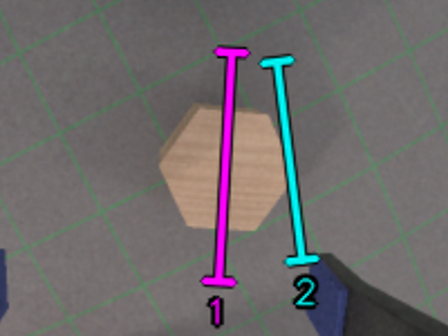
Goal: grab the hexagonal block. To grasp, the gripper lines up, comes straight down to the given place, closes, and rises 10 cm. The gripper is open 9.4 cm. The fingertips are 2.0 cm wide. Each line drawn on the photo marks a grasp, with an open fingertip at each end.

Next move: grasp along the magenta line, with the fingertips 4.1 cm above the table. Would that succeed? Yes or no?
No
